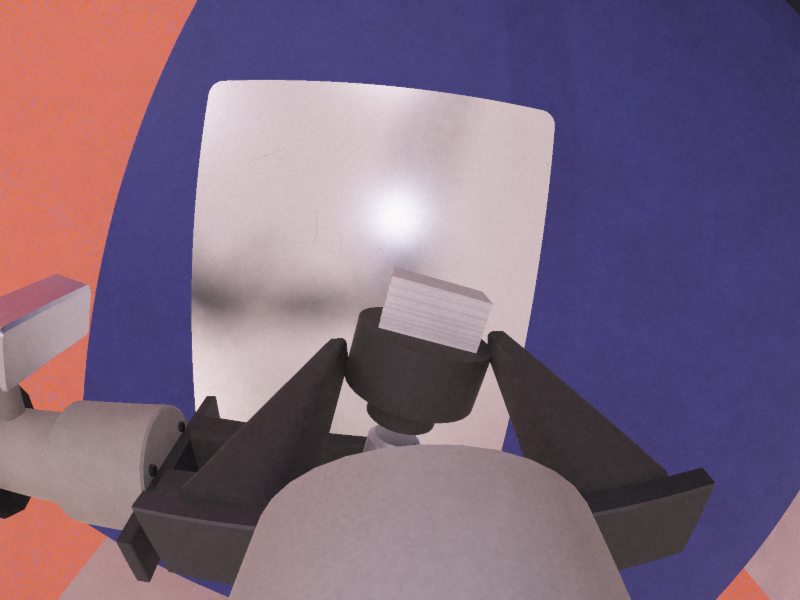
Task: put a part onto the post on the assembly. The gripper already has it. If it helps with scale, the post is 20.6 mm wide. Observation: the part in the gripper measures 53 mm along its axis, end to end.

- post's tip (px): [395, 434]
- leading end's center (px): [400, 415]
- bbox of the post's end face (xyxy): [374, 422, 416, 447]
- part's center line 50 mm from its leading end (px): [439, 291]
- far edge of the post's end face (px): [398, 424]
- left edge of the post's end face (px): [375, 428]
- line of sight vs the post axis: 59 degrees
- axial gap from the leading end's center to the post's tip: 7.4 mm
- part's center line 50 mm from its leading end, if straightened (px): [437, 291]
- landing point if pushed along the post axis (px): [395, 431]
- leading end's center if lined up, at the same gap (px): [400, 418]

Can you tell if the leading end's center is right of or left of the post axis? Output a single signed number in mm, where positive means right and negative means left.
-0.4

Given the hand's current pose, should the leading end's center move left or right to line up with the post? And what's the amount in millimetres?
right, 0.4 mm

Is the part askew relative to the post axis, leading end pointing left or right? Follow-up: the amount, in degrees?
left, 1 degree

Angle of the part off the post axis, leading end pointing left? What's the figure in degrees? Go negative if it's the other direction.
1

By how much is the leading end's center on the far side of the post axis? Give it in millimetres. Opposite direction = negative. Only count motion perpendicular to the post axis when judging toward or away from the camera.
1.9

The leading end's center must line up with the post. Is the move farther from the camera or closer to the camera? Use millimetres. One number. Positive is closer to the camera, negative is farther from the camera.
1.9
